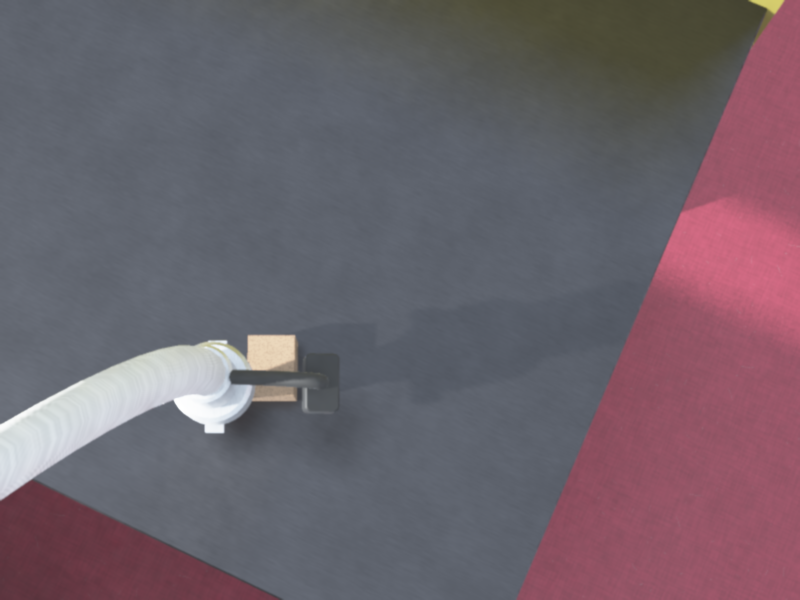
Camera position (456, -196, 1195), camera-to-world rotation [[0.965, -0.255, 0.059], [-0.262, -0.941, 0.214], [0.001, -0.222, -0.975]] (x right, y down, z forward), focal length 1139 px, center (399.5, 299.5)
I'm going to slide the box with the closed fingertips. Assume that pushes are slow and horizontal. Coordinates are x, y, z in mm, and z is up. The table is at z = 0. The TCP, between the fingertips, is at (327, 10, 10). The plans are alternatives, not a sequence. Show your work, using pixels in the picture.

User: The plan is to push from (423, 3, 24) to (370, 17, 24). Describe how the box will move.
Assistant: Center of mass: (272, 368)
Path: (317, 378) to (265, 378)
Looking along the push, its line passes 11 mm left of the center of mass.
Pushing on the left turns it clockwise.
Answer: It slides, and turns clockwise by about 30° (seen from above).

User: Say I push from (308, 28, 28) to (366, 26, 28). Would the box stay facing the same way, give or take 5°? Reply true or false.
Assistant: Center of mass: (272, 368)
Path: (204, 382) to (258, 370)
The line of the push goes through the center of mass.
That leaves almost no lever to turn it.
Answer: true

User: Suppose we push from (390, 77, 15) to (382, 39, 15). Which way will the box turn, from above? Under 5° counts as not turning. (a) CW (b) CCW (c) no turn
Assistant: Center of mass: (272, 368)
Path: (271, 320) to (272, 356)
The line of the push goes through the center of mass.
That leaves almost no lever to turn it.
Answer: c

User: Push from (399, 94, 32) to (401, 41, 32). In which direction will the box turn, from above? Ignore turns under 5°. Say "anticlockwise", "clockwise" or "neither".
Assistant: Center of mass: (272, 368)
Path: (273, 299) to (287, 346)
Looking along the push, its line passes 22 mm left of the center of mass.
Pushing on the left turns it clockwise.
Answer: clockwise

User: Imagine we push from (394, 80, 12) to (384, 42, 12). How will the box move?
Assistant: Center of mass: (272, 368)
Path: (274, 317) to (273, 353)
The line of the push goes through the center of mass.
That leaves almost no lever to turn it.
Answer: It slides along with almost no turn.

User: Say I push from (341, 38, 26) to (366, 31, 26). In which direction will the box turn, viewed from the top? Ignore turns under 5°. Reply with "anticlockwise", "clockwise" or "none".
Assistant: Center of mass: (272, 368)
Path: (233, 365) to (258, 365)
Looking along the push, its line passes 1 mm left of the center of mass.
That leaves almost no lever to turn it.
Answer: none

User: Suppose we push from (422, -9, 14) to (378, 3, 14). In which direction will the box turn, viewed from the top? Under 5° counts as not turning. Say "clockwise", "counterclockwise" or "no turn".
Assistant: Center of mass: (272, 368)
Path: (320, 390) to (276, 390)
Looking along the push, its line passes 22 mm left of the center of mass.
Pushing on the left turns it clockwise.
Answer: clockwise
